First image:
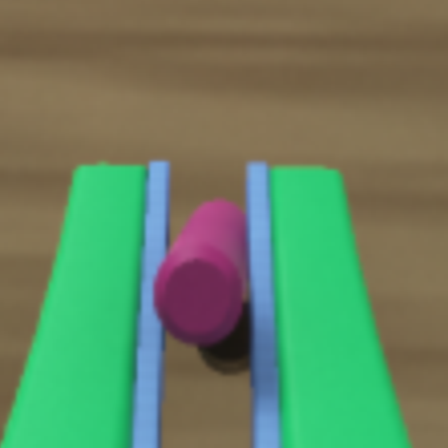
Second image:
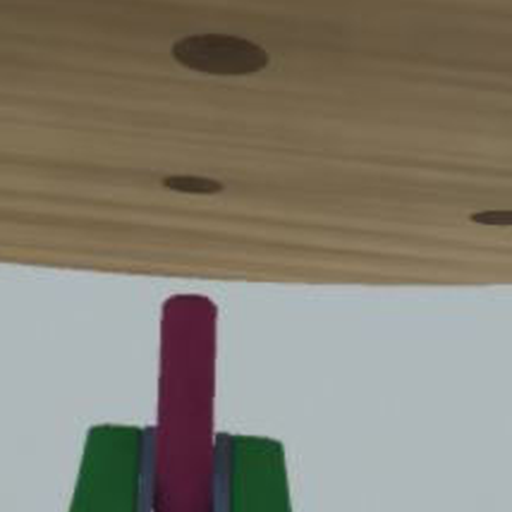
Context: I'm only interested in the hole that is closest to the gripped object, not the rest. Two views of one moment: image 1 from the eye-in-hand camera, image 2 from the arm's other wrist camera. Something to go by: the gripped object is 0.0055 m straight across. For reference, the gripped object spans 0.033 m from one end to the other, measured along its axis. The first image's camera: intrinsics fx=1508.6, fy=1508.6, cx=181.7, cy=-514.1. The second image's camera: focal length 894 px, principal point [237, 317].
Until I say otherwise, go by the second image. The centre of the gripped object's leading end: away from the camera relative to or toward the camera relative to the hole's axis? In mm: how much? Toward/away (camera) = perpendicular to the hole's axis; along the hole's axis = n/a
away, 7.6 mm
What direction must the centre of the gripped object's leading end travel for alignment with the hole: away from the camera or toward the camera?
toward
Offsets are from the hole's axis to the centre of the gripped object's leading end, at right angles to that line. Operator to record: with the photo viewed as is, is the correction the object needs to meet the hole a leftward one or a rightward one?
Leftward
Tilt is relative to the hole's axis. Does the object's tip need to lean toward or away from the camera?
It needs to lean toward the camera.
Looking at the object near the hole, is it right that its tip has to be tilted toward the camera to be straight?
Yes
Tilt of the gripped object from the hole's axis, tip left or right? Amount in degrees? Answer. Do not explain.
left, 3°
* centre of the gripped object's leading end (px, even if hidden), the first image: [219, 237]
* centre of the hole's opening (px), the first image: [230, 335]
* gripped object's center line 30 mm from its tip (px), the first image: [200, 288]
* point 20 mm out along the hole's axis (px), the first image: [233, 357]
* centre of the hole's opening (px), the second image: [192, 185]
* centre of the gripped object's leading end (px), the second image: [189, 298]
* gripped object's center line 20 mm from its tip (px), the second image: [182, 504]
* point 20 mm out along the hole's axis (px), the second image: [173, 402]
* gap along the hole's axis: 9.4 mm
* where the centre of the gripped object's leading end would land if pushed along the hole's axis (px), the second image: [198, 205]
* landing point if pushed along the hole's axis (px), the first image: [219, 235]
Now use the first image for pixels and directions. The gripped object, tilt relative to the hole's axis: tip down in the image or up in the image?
up
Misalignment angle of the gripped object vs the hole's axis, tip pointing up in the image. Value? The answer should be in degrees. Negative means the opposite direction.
4
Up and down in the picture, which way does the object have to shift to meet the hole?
Down
